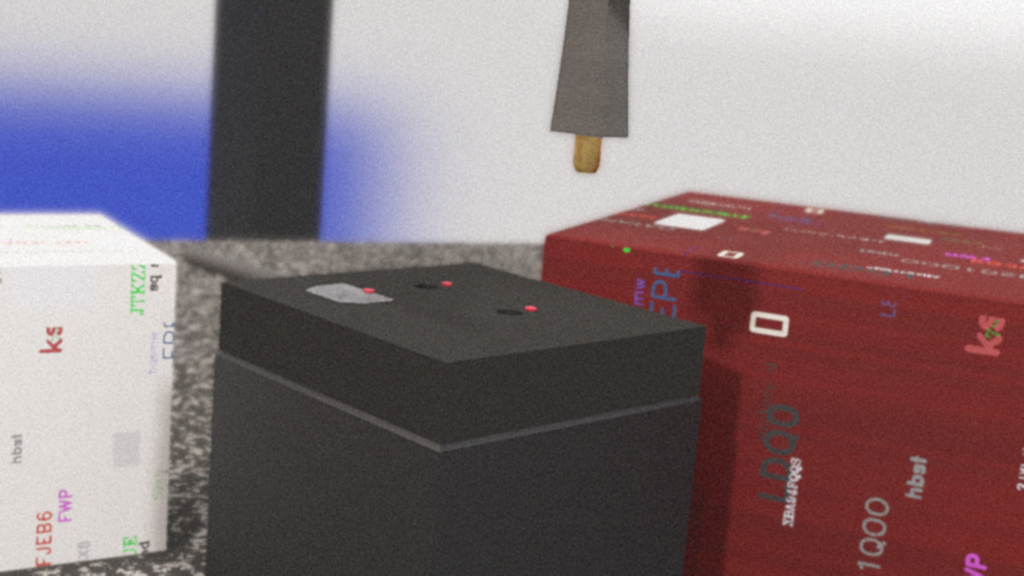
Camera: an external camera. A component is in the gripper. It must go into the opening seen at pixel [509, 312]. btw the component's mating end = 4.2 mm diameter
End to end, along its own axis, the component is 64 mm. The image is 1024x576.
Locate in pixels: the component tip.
[585, 172]
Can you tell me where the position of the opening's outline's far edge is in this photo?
[510, 309]
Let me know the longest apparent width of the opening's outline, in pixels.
27 px
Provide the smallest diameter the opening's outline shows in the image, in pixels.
6 px
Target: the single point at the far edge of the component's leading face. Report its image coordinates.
[585, 172]
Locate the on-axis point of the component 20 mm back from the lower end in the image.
[596, 39]
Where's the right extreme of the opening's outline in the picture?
[523, 313]
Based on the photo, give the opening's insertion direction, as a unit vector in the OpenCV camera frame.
[-0.08, 0.98, 0.19]
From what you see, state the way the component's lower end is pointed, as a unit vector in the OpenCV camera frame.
[-0.07, 0.98, 0.16]
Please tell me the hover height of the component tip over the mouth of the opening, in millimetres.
29.6 mm
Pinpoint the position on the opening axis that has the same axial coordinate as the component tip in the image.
[523, 147]
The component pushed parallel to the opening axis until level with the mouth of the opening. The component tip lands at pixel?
[568, 362]
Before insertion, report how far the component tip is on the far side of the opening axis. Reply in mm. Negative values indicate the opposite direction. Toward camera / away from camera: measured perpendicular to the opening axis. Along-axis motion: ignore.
-33.3
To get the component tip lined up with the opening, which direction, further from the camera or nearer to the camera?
further
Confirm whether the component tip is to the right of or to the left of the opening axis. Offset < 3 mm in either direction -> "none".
right
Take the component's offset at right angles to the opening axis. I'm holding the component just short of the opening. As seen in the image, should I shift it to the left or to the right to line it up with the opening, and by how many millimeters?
To the left, 10.4 mm
